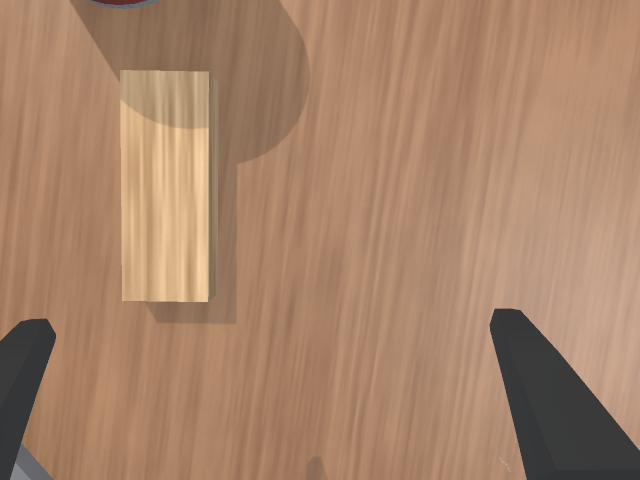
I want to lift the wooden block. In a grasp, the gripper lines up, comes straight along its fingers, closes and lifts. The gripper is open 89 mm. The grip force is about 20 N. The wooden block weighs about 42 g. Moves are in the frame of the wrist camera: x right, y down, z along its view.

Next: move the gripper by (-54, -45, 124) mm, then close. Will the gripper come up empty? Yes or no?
No

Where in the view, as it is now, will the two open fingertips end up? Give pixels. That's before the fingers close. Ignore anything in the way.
(65, 175) and (275, 170)

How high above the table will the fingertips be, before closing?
9 mm

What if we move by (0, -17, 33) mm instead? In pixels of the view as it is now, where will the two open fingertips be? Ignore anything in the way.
(112, 242) and (452, 235)

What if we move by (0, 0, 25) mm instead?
(100, 310) and (460, 302)
